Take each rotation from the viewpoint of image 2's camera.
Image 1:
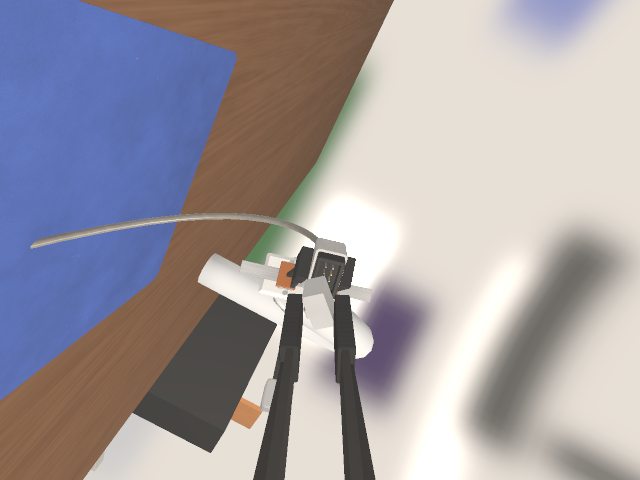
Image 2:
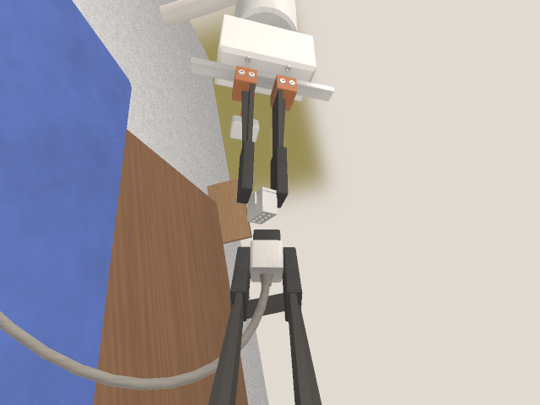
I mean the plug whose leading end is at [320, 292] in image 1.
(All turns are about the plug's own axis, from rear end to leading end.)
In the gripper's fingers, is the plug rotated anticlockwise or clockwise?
clockwise
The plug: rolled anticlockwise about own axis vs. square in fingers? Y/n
no
